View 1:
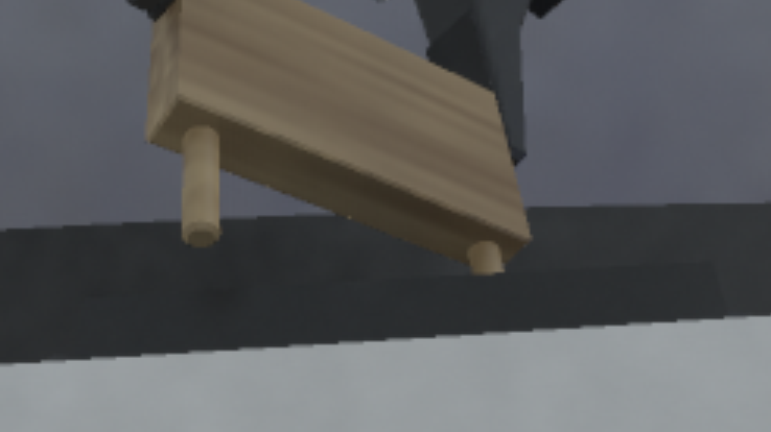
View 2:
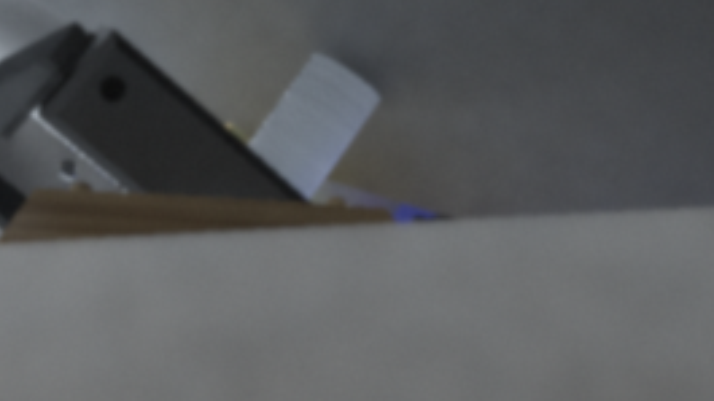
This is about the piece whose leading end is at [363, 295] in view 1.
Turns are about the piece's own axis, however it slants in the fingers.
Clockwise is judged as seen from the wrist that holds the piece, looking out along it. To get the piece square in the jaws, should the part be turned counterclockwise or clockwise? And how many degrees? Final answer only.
7° counterclockwise
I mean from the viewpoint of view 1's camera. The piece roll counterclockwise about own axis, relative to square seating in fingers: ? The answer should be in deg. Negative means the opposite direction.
7
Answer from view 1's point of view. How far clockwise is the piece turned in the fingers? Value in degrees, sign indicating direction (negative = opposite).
-7
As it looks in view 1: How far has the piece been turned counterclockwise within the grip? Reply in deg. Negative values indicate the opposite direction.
7
